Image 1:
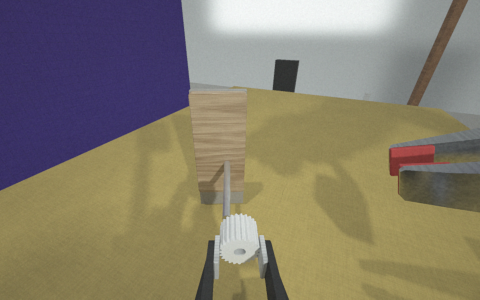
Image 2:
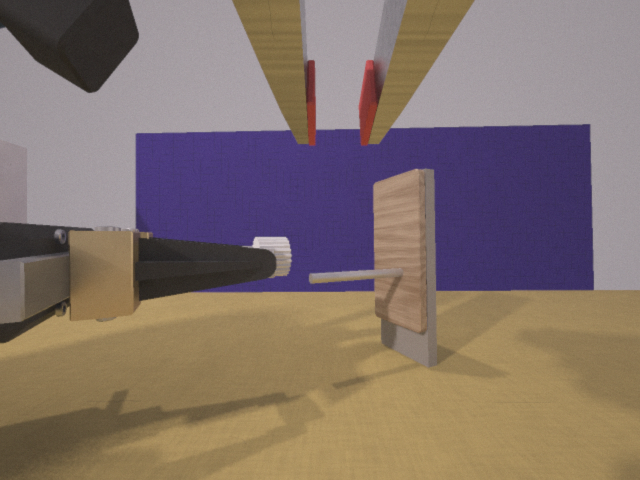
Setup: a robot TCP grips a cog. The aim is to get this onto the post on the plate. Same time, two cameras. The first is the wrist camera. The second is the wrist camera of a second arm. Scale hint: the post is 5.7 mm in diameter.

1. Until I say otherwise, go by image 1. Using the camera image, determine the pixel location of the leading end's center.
[238, 226]
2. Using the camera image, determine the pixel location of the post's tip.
[226, 218]
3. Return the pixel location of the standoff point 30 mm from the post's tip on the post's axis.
[226, 263]
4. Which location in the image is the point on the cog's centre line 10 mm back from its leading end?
[239, 242]
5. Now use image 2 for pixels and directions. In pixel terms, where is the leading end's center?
[285, 256]
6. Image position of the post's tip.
[310, 278]
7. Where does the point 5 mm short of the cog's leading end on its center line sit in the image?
[275, 256]
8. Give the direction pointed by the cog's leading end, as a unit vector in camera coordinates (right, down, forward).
[0.91, 0.00, 0.42]
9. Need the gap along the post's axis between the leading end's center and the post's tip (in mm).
18 mm
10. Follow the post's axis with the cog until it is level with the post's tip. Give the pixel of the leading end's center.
[315, 255]
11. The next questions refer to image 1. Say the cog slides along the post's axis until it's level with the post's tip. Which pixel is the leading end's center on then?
[237, 203]
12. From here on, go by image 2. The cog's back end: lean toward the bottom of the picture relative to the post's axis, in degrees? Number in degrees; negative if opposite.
0.0
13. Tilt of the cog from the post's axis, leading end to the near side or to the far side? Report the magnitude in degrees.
0.0°
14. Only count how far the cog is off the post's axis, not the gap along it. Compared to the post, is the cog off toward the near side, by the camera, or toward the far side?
Toward the near side, 8 mm.
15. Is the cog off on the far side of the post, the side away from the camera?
No
